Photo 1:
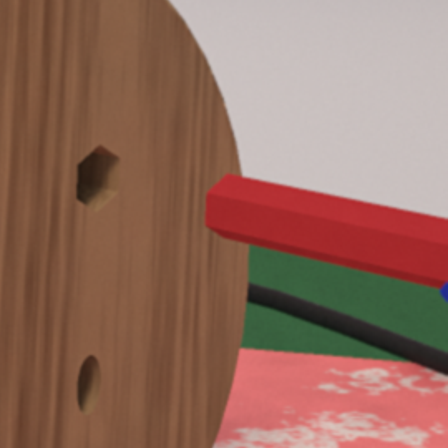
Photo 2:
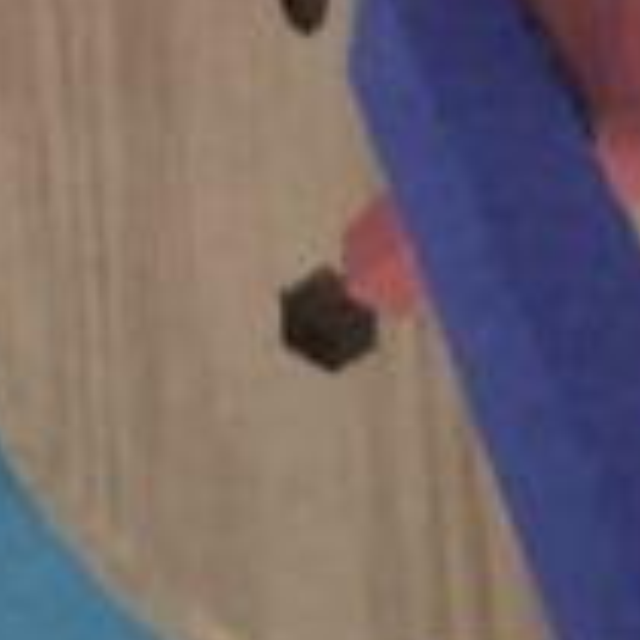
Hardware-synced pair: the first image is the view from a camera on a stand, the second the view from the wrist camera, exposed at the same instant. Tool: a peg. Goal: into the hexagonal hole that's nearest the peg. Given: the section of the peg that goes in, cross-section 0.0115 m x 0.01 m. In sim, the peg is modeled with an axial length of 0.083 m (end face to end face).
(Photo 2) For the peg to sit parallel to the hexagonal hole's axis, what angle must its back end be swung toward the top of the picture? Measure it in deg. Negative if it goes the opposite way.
0
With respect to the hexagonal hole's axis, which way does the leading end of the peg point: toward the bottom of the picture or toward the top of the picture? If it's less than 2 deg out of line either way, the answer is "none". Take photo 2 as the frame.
none
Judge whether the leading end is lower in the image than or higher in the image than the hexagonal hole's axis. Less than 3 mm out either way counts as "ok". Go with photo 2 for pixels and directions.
ok
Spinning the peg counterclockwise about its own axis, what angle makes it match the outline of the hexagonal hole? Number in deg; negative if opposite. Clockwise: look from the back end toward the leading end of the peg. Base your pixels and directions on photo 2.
0
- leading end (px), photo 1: (222, 205)
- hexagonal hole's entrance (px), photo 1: (98, 178)
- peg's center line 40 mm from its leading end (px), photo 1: (413, 247)
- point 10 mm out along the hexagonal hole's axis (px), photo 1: (138, 187)
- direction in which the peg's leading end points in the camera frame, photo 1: [-0.60, -0.19, 0.78]
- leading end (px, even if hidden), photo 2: (391, 264)
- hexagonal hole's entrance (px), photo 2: (328, 318)
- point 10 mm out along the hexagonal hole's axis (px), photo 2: (348, 302)
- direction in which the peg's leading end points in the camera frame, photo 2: [-0.05, 0.34, 0.94]
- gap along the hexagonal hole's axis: 0.030 m
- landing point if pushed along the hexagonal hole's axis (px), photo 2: (327, 319)
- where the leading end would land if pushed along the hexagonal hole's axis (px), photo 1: (98, 177)
